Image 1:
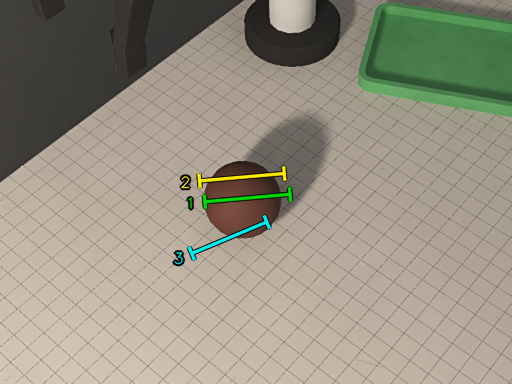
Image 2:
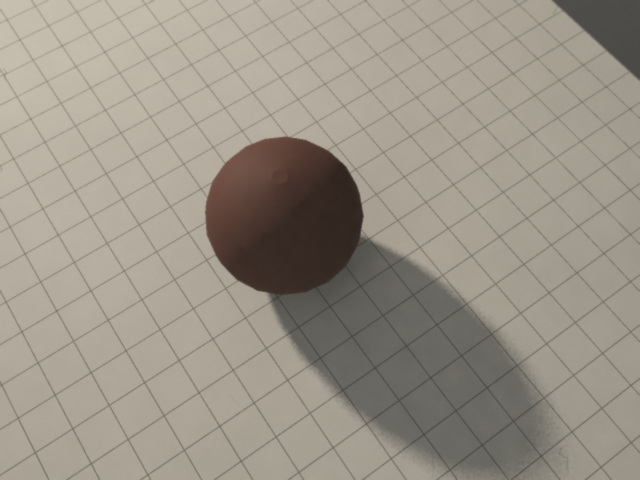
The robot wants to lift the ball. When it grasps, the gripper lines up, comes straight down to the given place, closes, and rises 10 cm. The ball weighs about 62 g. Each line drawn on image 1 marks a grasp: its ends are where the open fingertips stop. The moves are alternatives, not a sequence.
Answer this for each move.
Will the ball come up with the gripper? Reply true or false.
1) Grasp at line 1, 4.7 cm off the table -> false
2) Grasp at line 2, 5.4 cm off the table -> false
